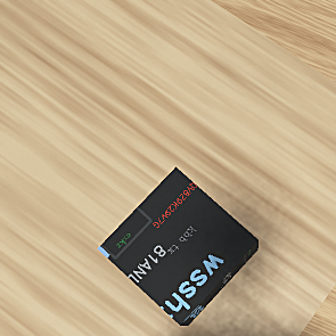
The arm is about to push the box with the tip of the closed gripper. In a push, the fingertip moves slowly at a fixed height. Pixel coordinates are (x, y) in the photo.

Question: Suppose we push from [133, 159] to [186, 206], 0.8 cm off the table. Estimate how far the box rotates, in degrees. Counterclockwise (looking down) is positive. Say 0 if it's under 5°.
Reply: -29
